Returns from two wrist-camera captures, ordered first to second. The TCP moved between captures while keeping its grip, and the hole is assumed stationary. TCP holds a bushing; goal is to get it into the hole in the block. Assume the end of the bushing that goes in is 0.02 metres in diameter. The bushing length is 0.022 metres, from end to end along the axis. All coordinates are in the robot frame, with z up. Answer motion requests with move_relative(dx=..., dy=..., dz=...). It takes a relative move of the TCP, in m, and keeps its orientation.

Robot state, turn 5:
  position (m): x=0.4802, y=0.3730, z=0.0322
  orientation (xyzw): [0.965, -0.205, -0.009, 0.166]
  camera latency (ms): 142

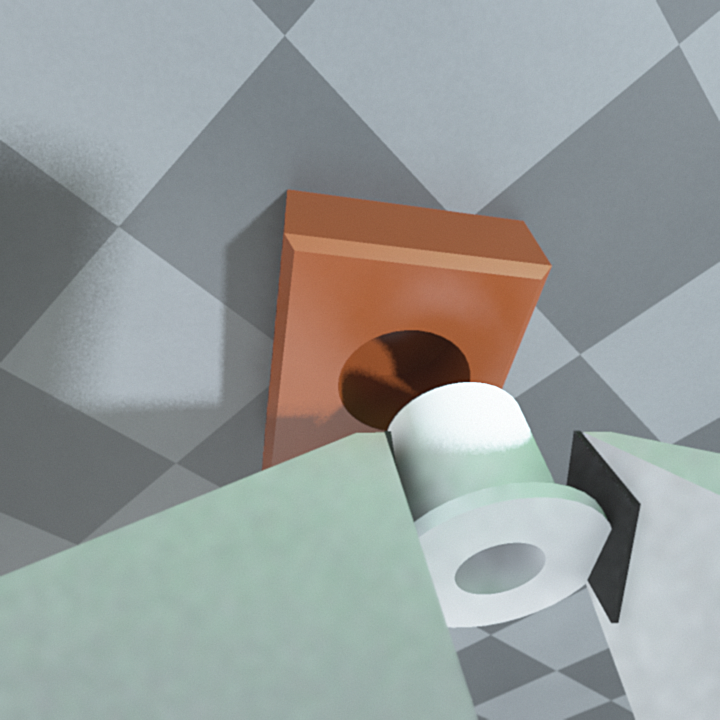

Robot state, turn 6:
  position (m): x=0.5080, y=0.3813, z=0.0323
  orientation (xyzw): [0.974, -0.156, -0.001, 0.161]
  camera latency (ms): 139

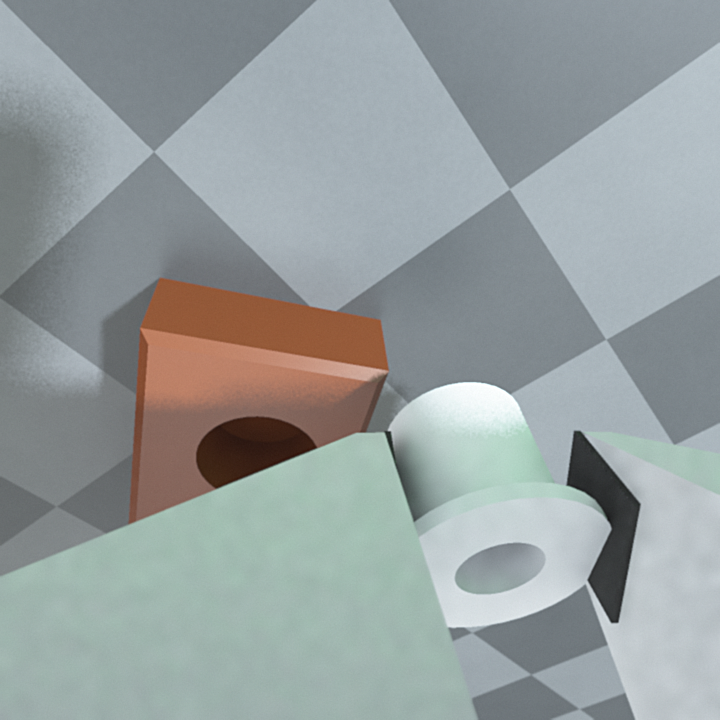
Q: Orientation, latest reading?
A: [0.974, -0.156, -0.001, 0.161]
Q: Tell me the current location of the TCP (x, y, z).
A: x=0.5080, y=0.3813, z=0.0323
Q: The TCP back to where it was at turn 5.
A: move_relative(dx=-0.0278, dy=-0.0083, dz=-0.0001)
